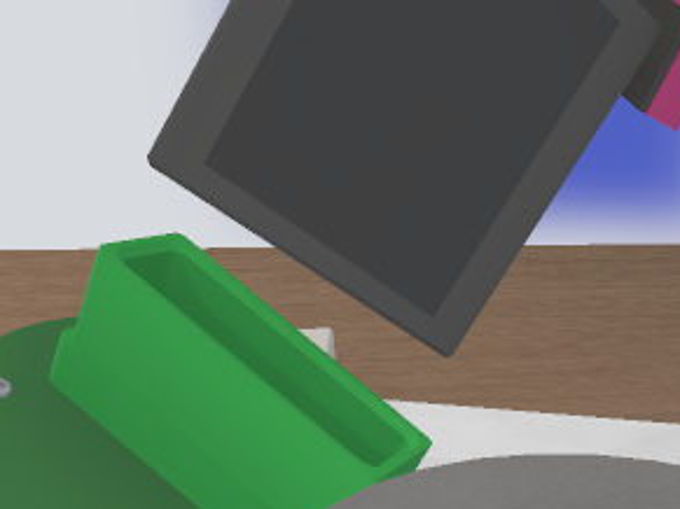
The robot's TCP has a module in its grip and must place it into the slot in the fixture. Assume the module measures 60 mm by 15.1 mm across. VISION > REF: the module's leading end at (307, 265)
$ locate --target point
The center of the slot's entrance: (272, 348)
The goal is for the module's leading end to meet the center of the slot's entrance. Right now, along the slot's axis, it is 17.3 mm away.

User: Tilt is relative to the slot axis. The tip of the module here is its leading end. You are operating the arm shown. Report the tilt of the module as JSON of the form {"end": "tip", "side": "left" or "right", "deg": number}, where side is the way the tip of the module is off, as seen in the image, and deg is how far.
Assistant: {"end": "tip", "side": "left", "deg": 6}

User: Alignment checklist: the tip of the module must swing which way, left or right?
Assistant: right
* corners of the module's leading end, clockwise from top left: (149, 165), (154, 162), (432, 344), (446, 358)

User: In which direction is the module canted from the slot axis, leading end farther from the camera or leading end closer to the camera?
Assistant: closer

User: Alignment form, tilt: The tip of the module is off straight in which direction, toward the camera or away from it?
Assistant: The tip is off straight by 22° toward the camera.
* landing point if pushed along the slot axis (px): (273, 340)
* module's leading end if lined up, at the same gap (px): (307, 272)

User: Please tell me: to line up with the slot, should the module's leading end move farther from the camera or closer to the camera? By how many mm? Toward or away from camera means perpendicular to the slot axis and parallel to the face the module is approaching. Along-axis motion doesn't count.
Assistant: 2.6 mm closer

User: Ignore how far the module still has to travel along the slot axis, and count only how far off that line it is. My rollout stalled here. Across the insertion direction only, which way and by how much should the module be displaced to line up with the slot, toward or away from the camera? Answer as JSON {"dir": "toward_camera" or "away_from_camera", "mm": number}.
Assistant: {"dir": "toward_camera", "mm": 2.6}

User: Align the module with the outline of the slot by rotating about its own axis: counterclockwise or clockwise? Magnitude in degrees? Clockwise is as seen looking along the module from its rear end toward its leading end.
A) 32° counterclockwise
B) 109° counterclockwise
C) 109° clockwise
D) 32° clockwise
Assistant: D
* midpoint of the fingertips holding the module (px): (467, 8)
